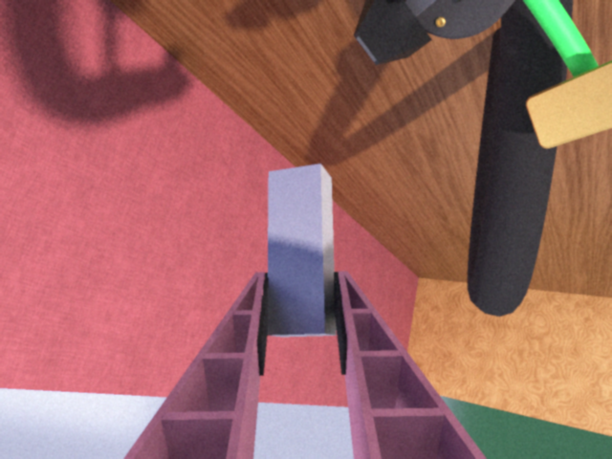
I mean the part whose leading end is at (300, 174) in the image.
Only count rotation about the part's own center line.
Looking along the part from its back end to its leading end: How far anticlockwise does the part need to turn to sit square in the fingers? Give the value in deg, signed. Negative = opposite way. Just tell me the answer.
-19
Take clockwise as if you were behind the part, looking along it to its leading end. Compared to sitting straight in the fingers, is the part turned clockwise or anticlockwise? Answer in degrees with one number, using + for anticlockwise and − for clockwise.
19
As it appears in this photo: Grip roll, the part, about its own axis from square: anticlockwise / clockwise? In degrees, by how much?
19° anticlockwise
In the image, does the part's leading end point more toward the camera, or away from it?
Away
